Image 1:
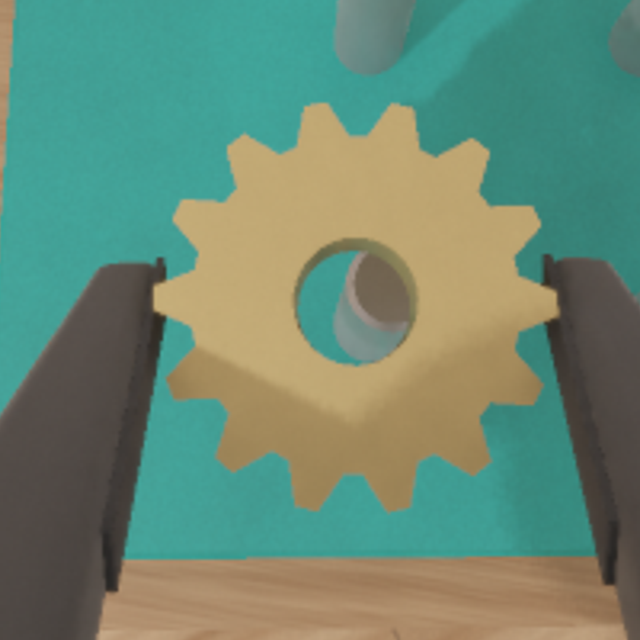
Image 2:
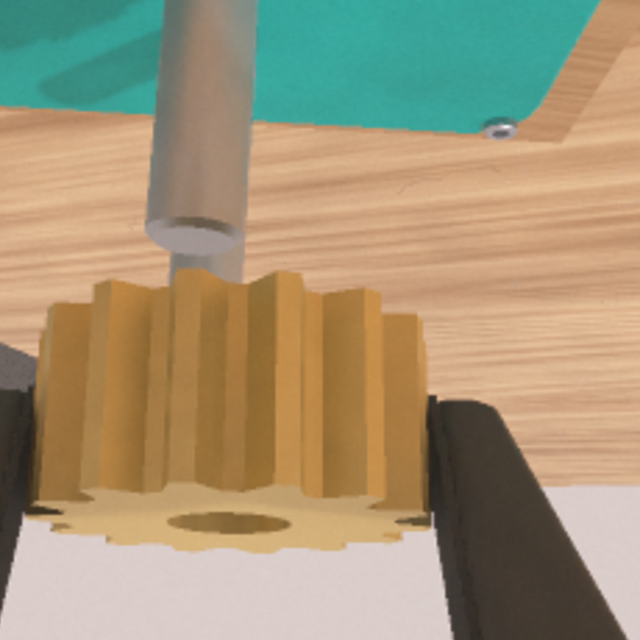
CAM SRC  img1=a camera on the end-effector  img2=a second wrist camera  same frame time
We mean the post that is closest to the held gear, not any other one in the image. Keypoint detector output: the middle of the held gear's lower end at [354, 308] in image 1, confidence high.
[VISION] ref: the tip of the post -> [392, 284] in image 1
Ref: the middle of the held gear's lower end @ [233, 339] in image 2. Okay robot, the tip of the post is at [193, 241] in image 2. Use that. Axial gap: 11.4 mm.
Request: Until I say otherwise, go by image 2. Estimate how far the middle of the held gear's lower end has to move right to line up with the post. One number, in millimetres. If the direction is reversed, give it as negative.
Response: -4.8
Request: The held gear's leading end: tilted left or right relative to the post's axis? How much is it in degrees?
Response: 2 degrees left
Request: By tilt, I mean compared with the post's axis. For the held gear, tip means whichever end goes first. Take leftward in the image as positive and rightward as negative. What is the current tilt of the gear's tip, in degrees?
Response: 2°
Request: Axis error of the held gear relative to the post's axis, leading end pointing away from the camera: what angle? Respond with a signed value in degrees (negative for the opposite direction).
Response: +4
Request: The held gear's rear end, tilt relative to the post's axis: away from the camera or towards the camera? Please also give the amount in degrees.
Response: 4 degrees towards
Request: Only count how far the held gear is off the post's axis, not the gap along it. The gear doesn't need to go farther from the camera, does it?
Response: Yes, it does.
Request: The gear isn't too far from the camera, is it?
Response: No, it isn't.
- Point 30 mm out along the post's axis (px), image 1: [413, 247]
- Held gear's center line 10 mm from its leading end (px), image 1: [354, 304]
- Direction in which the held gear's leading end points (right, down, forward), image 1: [-0.01, 0.25, 0.97]
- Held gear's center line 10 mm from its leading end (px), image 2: [231, 437]
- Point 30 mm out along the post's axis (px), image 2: [172, 528]
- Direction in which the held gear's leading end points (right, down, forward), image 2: [0.02, -0.94, 0.34]
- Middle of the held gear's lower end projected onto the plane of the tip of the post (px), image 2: [240, 232]
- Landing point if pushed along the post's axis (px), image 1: [349, 318]
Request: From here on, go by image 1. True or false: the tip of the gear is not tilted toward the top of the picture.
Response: False
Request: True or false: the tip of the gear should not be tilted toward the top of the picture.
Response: True
